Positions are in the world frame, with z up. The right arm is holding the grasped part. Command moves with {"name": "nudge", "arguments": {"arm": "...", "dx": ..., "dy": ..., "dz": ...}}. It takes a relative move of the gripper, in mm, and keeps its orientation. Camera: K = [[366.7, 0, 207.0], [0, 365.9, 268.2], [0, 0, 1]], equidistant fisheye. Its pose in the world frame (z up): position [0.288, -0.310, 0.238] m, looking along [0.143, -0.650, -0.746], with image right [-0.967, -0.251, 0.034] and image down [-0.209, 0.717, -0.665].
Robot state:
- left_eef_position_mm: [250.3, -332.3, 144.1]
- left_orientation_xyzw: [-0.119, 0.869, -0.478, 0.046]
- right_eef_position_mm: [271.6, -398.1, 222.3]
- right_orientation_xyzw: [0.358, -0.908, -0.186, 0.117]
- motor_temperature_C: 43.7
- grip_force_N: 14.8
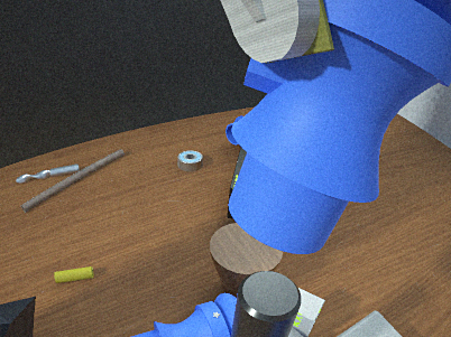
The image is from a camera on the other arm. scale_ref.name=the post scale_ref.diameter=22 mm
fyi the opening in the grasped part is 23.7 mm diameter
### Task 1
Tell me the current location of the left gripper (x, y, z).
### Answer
[250.3, -332.3, 144.1]
